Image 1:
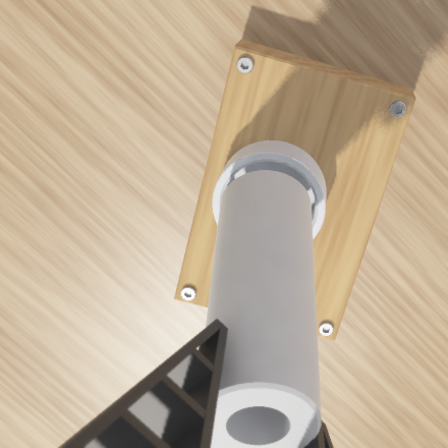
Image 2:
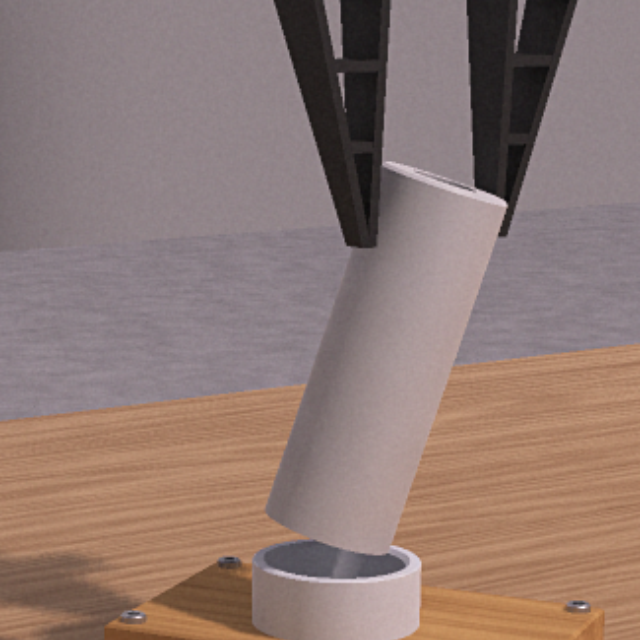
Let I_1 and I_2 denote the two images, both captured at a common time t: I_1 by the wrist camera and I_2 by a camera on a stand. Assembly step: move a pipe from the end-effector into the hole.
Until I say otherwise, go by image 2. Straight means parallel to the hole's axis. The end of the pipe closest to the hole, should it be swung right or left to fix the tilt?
It should be swung right.
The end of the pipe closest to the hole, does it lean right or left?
It leans left.
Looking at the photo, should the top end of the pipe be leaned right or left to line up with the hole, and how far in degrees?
Left, 17°
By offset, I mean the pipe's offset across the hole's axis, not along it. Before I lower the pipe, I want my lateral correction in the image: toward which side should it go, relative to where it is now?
The right.
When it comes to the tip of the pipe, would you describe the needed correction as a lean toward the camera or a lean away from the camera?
Away
